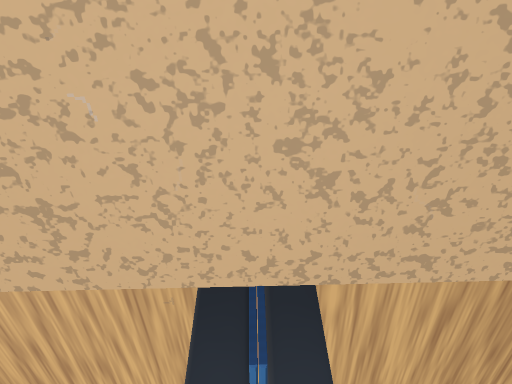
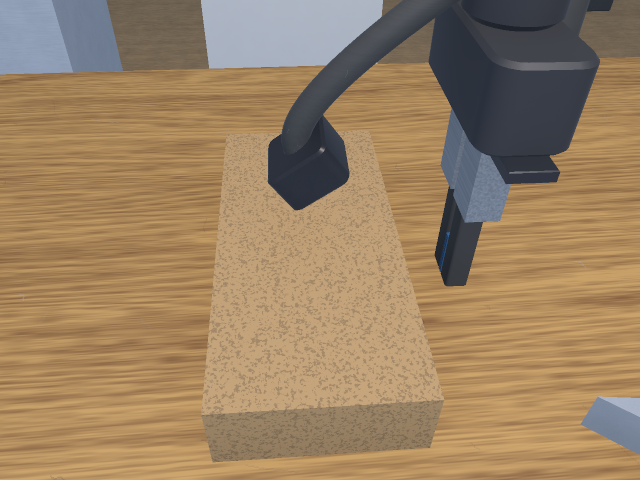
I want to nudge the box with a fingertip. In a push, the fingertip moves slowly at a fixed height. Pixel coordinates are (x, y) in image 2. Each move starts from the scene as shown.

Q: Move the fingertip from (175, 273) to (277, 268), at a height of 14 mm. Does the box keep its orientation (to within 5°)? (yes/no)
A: yes

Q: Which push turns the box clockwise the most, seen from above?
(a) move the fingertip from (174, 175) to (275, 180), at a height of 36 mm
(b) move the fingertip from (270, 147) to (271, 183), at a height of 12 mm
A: (a)

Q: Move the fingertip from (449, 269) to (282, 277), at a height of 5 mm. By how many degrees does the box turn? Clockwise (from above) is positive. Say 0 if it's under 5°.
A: 0

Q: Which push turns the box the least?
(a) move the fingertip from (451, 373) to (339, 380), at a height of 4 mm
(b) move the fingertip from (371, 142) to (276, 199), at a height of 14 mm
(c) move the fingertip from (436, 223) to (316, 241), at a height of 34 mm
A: (c)

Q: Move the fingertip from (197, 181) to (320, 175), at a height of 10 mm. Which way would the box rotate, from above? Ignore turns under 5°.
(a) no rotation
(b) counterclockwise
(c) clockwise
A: c

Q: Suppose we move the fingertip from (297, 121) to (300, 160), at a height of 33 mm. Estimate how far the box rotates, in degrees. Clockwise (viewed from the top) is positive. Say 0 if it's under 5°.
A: 0

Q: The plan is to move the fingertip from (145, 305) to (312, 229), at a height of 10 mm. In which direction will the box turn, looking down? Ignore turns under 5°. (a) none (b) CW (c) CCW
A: b

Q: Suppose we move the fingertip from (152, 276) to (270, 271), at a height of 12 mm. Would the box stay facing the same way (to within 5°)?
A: Yes
